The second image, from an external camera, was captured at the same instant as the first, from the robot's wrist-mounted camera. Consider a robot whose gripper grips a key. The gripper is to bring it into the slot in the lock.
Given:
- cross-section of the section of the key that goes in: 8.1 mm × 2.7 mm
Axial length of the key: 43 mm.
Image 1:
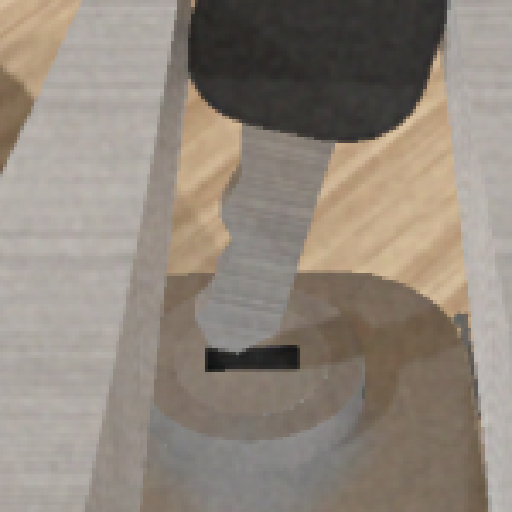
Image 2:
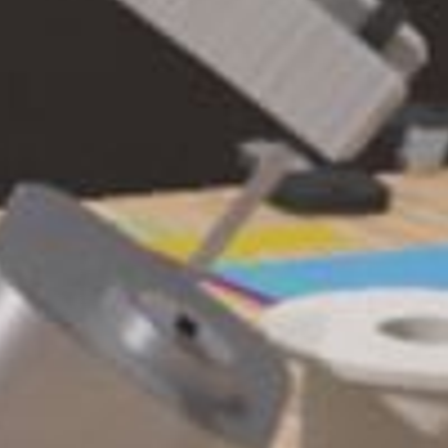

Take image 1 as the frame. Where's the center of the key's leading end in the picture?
(225, 339)
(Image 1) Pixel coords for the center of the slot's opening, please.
(252, 358)
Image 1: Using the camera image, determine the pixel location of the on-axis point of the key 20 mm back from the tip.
(278, 156)
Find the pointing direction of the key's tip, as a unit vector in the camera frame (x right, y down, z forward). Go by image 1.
[-0.24, 0.88, 0.41]
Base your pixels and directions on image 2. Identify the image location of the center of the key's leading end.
(191, 273)
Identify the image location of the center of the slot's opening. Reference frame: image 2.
(186, 326)
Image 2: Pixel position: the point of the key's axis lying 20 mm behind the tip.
(281, 156)
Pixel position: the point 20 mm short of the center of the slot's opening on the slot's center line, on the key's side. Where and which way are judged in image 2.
(282, 197)
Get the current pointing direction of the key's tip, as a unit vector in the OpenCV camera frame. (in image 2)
[-0.50, 0.68, 0.54]
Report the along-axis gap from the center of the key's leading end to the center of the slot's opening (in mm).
5.1
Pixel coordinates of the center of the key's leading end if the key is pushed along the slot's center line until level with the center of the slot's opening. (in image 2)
(167, 306)
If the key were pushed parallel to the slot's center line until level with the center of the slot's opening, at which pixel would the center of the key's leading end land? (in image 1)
(226, 384)
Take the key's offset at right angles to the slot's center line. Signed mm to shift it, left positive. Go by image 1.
-2.4 mm
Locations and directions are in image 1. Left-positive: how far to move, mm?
-2.4 mm
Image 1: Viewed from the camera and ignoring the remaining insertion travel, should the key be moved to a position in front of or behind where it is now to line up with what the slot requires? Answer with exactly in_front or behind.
behind
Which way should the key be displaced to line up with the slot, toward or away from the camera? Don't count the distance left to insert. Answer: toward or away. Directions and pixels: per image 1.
away
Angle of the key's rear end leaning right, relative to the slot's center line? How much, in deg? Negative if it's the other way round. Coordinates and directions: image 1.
14
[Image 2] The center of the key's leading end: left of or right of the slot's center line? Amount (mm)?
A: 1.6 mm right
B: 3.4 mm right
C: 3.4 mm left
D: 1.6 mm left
C
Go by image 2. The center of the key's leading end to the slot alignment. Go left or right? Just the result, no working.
right
